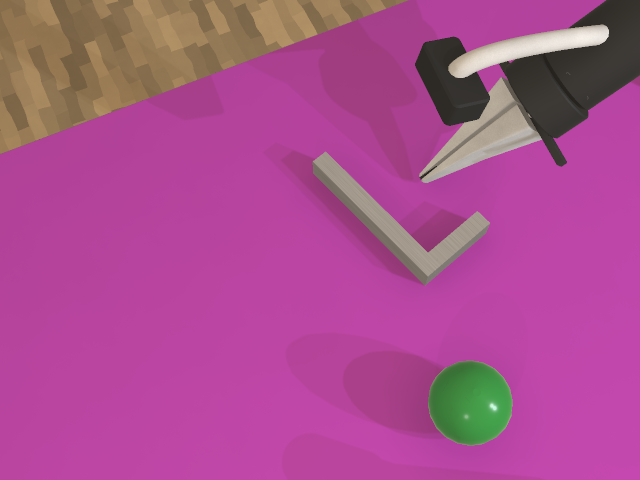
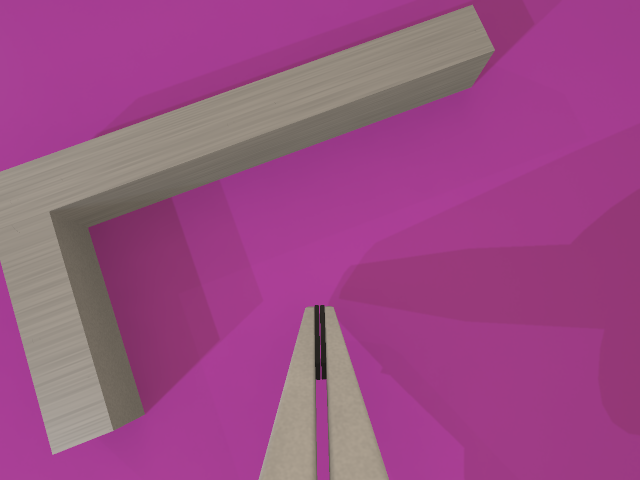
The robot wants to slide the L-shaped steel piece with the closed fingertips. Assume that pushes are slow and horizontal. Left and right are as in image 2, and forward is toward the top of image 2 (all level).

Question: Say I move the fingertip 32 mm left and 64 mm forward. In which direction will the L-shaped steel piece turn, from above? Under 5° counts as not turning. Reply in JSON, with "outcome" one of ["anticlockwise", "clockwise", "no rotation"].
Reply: {"outcome": "anticlockwise"}
